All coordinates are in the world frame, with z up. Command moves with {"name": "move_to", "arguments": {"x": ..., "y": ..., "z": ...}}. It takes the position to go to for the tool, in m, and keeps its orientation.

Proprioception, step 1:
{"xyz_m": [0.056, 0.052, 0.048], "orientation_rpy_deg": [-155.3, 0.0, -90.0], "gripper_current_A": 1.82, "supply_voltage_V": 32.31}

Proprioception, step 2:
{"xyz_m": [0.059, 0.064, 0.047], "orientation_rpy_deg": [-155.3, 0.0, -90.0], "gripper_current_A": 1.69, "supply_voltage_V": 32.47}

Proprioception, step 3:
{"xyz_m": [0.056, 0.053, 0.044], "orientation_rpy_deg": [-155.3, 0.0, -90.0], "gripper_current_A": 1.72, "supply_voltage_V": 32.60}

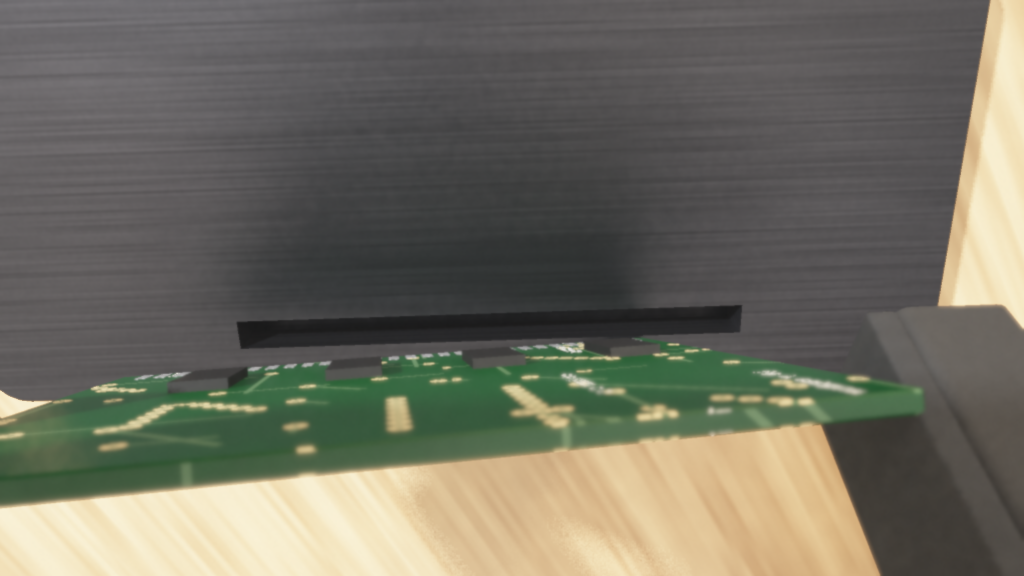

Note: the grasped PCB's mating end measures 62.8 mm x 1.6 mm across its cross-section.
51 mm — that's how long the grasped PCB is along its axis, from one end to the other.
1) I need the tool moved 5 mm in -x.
{"name": "move_to", "arguments": {"x": 0.051, "y": 0.053, "z": 0.044}}
